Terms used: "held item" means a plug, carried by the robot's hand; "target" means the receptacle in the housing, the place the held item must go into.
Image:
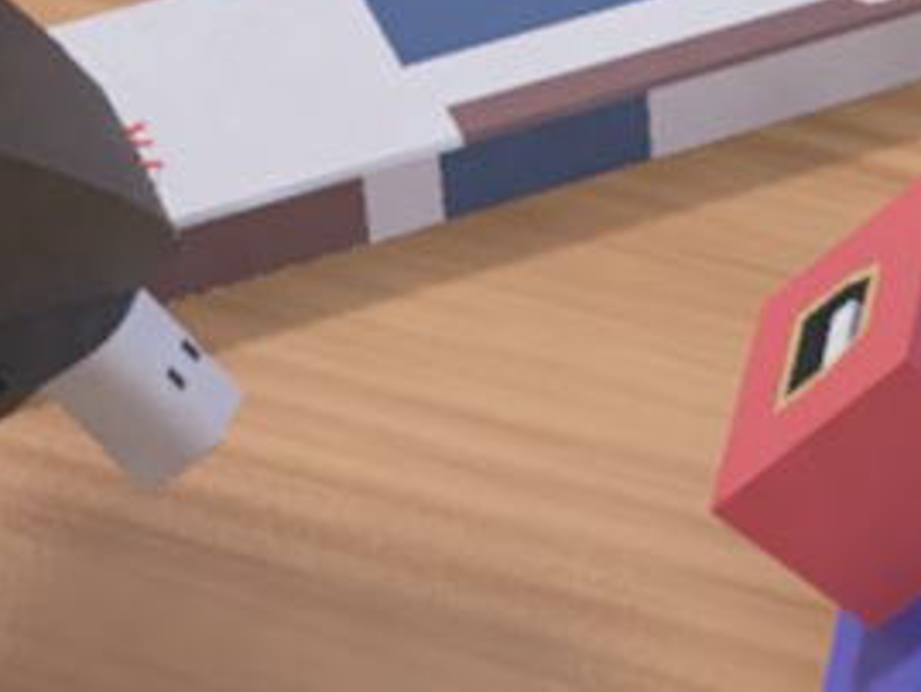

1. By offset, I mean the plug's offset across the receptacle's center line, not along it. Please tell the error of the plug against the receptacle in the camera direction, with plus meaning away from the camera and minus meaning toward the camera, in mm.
+26.5 mm

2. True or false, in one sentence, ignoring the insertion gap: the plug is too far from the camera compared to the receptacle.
True, it is too far from the camera.

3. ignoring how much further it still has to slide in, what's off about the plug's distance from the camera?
it's too far

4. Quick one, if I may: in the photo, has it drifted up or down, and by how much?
Down, 32.3 mm

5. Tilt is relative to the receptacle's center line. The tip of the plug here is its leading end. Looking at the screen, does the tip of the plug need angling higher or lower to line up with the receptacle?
Higher

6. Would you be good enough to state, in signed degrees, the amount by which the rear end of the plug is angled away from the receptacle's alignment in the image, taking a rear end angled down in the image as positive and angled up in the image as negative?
-10°
